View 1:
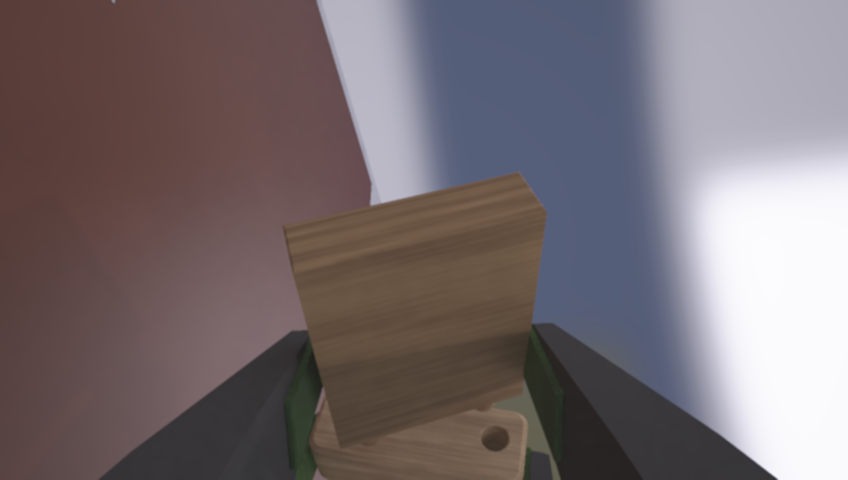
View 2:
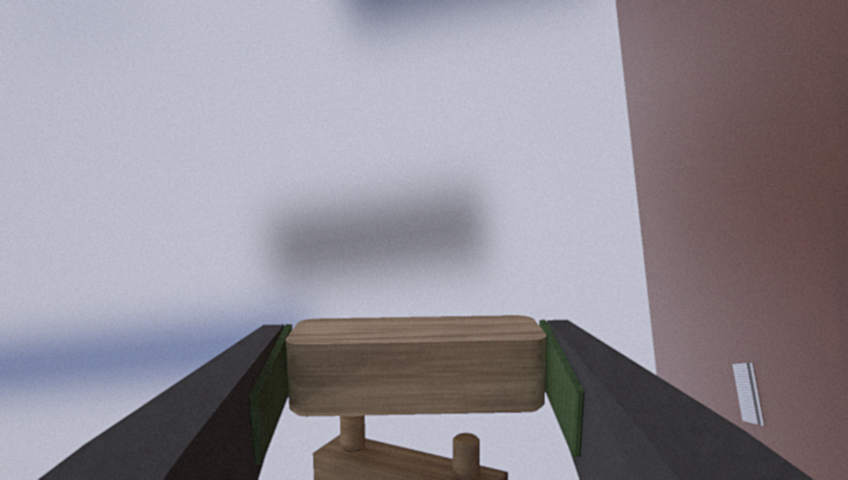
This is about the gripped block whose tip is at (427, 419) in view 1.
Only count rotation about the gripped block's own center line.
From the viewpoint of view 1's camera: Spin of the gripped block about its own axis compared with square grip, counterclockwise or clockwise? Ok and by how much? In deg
16° counterclockwise

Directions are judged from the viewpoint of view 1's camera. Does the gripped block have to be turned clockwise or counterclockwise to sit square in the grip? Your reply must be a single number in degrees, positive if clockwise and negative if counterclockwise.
16
